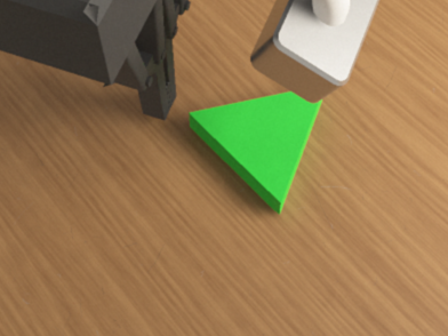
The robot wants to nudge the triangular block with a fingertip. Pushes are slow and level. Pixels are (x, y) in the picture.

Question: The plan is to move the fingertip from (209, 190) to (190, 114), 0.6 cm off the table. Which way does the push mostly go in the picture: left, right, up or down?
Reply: up

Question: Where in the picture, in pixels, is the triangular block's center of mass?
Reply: (264, 138)

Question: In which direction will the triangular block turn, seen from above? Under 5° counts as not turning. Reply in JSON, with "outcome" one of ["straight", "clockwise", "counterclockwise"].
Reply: {"outcome": "clockwise"}
